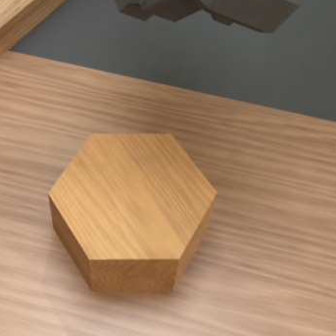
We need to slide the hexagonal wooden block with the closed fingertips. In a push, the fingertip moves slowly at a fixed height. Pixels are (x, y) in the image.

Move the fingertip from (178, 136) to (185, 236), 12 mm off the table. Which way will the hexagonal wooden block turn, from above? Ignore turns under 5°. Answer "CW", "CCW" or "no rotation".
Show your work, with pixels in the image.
In the image, it goes mostly down.
The center of mass is at (131, 211). Projected to the push's height, it's at (131, 218).
The push's line passes right of the center of mass.
Pushing down, right of the center of mass, turns it clockwise.
Answer: CW
